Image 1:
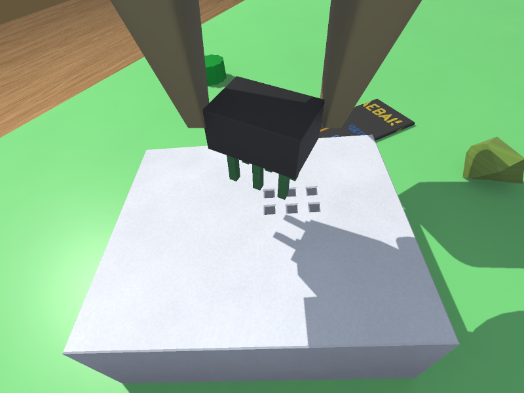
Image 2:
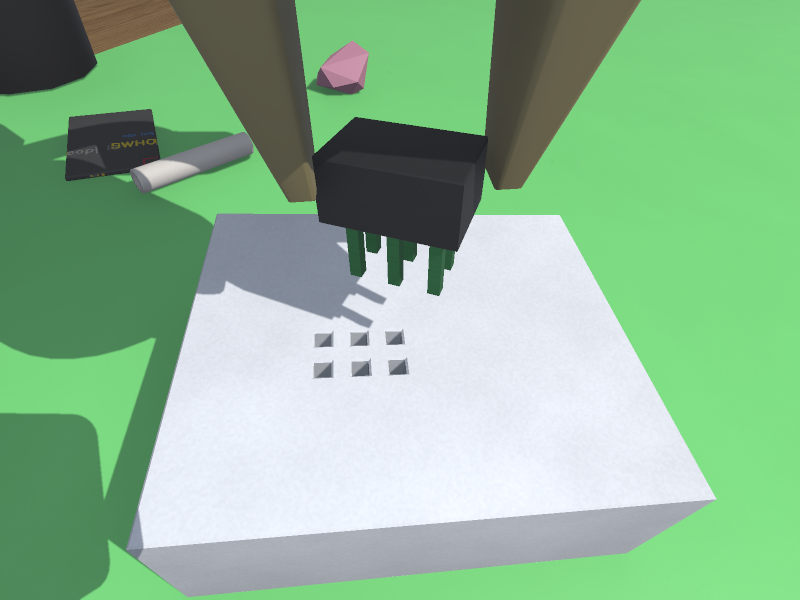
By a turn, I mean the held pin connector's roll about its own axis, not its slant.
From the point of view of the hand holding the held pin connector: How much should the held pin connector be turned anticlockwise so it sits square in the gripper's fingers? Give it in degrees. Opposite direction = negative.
26
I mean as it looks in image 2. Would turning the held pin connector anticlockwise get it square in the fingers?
Yes
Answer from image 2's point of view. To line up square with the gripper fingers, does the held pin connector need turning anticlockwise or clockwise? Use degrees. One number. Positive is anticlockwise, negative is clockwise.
26
